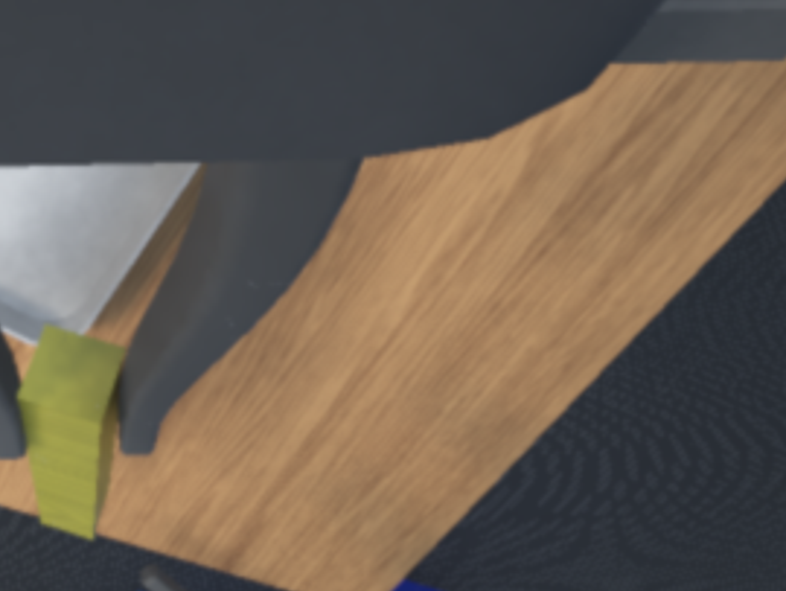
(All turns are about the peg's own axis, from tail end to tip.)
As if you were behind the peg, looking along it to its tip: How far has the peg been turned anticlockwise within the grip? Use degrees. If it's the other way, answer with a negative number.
-19.9
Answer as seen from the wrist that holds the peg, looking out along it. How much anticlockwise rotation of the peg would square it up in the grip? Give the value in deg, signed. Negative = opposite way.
+19.9
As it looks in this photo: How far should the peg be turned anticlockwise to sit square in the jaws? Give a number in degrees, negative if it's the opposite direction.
+19.9
